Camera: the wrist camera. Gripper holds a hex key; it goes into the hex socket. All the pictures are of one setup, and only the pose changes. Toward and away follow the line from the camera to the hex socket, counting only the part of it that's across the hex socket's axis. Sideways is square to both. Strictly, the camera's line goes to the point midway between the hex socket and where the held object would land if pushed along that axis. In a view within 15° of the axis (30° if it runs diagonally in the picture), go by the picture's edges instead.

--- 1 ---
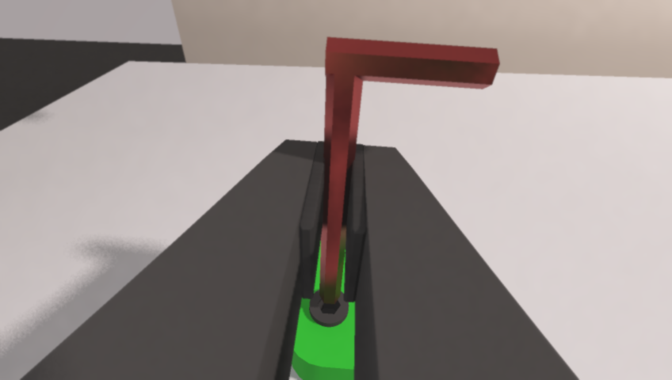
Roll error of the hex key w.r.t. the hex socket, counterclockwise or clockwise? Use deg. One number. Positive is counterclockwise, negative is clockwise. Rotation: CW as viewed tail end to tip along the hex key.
0

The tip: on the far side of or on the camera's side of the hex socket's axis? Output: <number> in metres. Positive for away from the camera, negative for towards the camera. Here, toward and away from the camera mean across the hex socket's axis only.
0.0000

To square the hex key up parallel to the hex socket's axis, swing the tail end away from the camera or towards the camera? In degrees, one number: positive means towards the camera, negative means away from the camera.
0

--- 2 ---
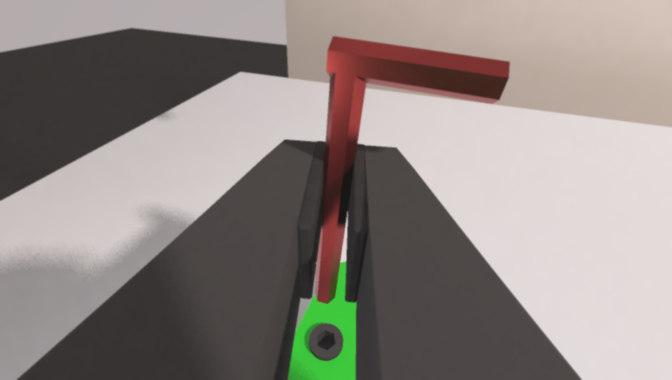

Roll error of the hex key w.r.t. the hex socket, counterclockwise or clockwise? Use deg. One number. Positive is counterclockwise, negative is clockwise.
7

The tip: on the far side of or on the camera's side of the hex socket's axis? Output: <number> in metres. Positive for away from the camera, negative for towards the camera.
0.0002

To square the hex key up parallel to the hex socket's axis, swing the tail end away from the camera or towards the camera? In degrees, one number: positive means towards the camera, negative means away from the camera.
0

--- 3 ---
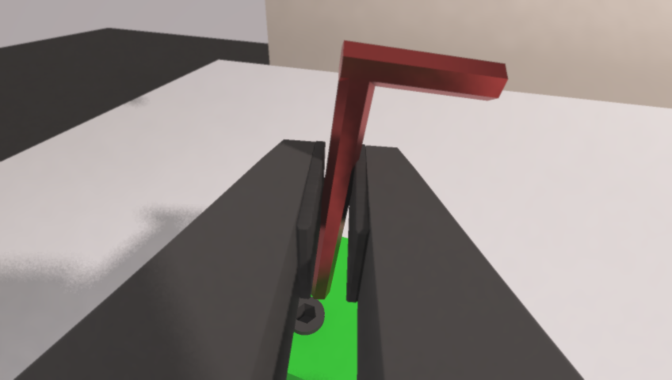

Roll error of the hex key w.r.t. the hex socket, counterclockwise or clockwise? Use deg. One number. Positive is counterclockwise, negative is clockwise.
20

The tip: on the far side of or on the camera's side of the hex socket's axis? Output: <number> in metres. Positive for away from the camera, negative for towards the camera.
0.0006

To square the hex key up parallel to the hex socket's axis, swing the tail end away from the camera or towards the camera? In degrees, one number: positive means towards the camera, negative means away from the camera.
-2

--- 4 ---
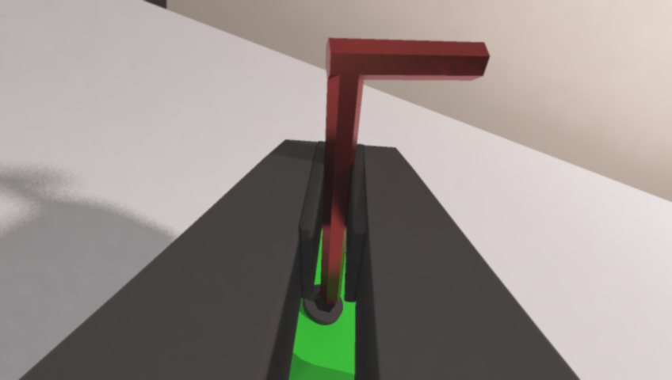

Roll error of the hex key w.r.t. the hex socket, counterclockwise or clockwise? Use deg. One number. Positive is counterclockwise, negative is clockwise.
12

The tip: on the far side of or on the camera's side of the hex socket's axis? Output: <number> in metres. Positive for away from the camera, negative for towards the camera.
0.0014

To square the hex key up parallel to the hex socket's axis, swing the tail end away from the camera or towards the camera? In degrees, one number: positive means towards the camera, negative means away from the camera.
-10

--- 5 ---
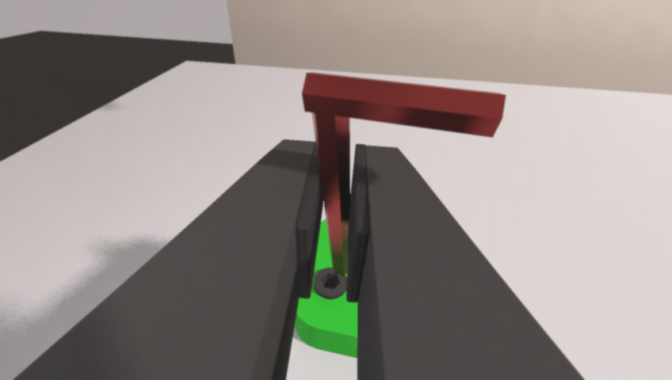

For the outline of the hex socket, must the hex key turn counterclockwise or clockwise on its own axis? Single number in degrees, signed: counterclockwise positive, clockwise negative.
4

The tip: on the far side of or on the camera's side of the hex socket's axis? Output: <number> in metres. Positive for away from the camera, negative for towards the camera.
-0.0028

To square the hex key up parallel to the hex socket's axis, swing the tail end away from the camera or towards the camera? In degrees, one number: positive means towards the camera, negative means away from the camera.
-16

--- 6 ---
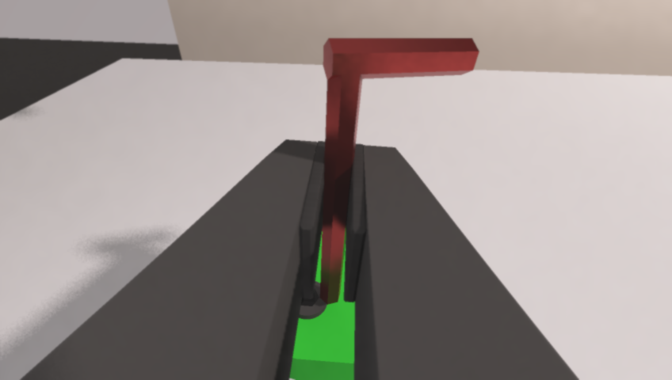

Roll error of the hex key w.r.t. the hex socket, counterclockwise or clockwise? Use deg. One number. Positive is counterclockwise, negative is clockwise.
20

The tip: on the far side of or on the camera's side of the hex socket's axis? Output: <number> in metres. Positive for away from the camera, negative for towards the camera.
-0.0009

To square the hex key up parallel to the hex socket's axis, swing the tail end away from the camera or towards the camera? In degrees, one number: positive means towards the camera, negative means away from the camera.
0

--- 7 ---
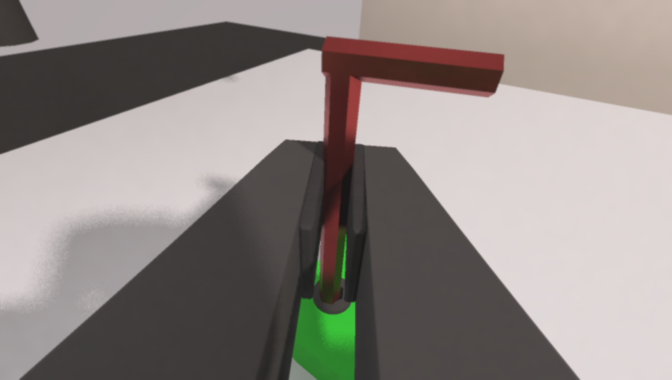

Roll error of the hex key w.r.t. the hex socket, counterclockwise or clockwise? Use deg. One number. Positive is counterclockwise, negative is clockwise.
22

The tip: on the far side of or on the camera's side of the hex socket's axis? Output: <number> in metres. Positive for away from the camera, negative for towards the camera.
-0.0019

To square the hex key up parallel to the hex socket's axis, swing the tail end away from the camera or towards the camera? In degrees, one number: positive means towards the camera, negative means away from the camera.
1

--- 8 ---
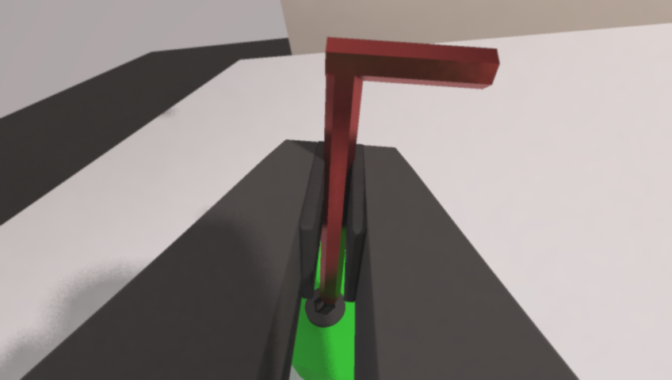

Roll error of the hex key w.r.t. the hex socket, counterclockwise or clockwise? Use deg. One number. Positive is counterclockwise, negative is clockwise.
18

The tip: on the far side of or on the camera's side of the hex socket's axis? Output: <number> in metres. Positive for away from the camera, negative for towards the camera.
0.0004
